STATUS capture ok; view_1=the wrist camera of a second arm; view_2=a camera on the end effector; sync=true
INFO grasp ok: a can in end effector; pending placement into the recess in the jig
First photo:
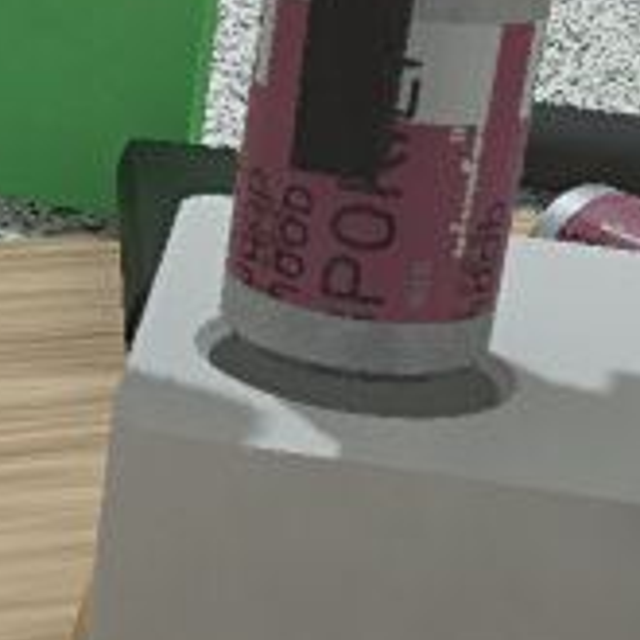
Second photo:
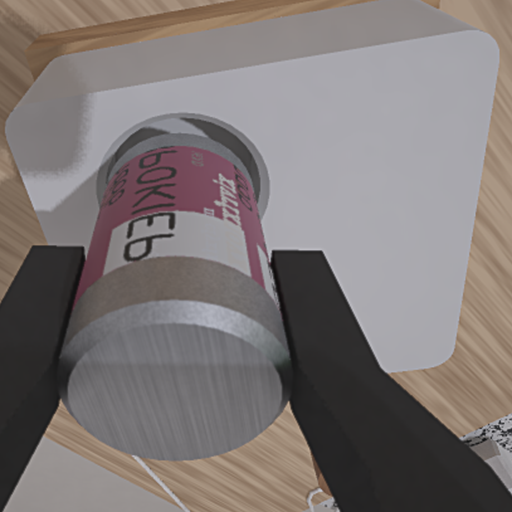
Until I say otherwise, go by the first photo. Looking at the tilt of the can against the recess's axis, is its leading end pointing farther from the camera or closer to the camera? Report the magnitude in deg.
Farther, 0.1°
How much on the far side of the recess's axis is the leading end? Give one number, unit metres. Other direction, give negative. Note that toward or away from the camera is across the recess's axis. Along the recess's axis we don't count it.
-0.0006
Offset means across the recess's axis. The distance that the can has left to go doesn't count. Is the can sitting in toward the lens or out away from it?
in
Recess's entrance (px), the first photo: (355, 358)
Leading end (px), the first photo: (351, 340)
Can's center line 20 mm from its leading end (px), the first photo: (375, 188)
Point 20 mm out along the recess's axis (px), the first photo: (379, 207)
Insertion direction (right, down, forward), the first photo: [-0.10, 0.93, 0.37]
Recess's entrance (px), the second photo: (183, 194)
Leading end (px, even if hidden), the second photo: (179, 196)
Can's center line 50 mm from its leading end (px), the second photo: (175, 368)
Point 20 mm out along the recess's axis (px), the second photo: (182, 244)
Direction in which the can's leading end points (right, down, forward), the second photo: [-0.01, -0.54, 0.84]
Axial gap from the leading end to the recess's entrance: 0.0025 m
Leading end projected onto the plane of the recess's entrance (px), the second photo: (180, 191)
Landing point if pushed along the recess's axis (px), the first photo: (348, 359)
